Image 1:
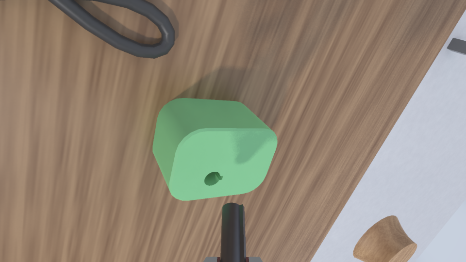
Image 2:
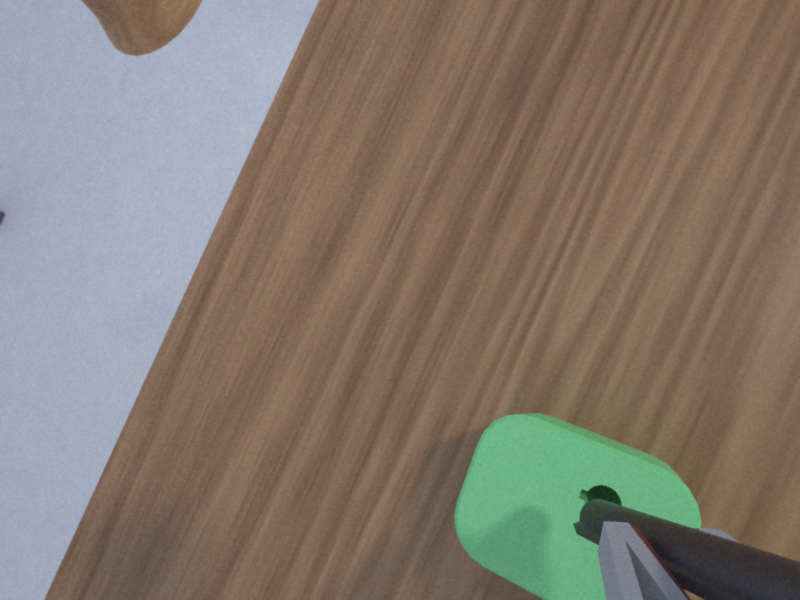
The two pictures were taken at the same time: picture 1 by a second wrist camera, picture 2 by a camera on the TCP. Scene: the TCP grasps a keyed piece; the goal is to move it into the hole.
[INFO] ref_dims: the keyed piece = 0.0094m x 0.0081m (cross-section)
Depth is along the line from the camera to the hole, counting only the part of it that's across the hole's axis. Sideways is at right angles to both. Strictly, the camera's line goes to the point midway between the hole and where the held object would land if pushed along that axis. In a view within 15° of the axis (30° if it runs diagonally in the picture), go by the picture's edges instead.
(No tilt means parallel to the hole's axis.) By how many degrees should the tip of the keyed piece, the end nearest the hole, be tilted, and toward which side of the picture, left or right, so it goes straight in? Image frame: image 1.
26° to the left
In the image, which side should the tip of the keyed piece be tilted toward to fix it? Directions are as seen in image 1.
Left
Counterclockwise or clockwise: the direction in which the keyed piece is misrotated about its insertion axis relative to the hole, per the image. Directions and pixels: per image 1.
counterclockwise
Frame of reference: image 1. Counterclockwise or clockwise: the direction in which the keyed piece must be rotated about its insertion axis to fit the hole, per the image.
clockwise
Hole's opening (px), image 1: (212, 178)
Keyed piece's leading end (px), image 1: (231, 208)
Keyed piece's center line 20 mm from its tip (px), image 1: (231, 253)
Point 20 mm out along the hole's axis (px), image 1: (230, 208)
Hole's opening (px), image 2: (602, 503)
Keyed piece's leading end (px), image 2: (598, 519)
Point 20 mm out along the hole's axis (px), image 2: (599, 519)
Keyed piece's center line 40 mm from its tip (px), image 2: (733, 574)
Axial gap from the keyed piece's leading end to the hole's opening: 20.5 mm
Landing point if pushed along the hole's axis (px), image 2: (602, 503)
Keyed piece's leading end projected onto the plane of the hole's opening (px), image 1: (212, 178)
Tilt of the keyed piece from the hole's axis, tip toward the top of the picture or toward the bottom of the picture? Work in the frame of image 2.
Down
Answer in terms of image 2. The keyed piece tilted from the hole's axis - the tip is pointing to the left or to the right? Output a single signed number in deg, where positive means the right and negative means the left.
-26
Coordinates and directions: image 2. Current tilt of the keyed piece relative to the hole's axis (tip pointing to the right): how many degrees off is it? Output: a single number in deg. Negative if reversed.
-26
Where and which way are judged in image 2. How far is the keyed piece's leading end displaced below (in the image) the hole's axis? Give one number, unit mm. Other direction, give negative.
0.0
